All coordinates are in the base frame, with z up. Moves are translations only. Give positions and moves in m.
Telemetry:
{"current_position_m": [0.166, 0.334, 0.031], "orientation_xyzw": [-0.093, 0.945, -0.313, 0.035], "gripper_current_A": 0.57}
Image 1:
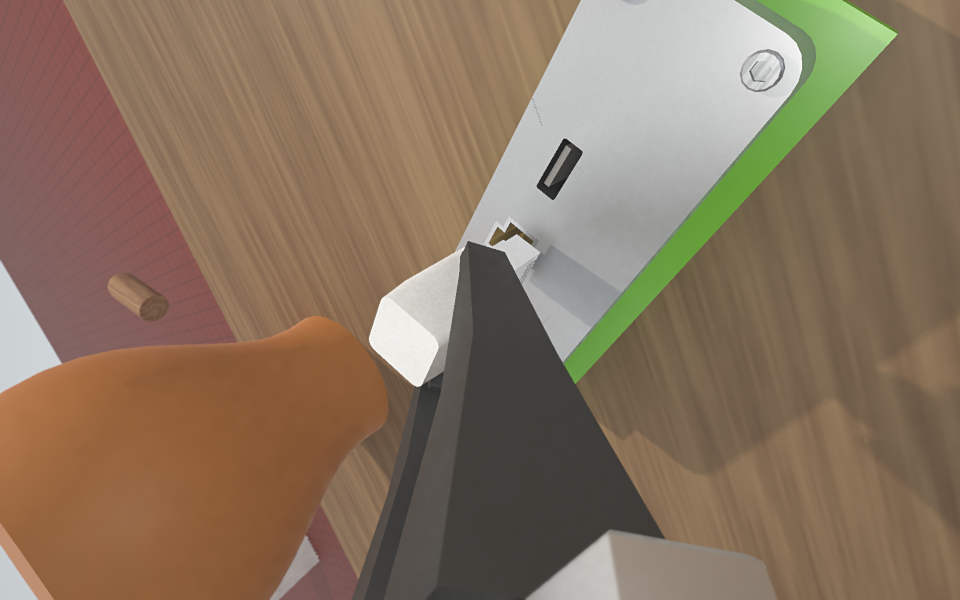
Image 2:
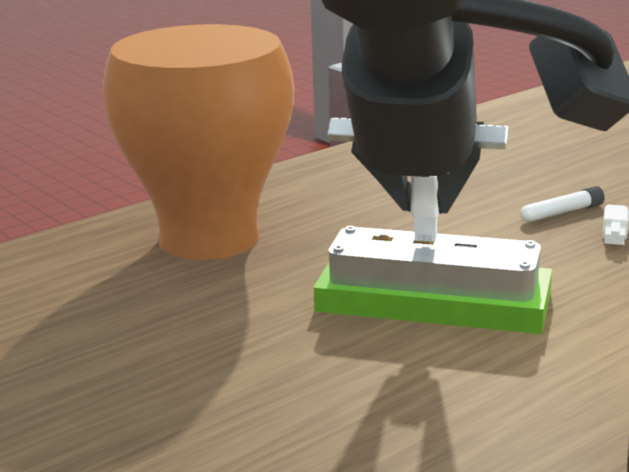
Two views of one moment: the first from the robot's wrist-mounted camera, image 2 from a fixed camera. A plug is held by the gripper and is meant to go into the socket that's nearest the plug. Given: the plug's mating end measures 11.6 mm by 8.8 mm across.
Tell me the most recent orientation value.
[-0.093, 0.945, -0.313, 0.035]
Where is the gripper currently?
[0.166, 0.334, 0.031]
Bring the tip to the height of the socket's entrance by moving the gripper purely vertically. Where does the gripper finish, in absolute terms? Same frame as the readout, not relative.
[0.166, 0.334, 0.027]
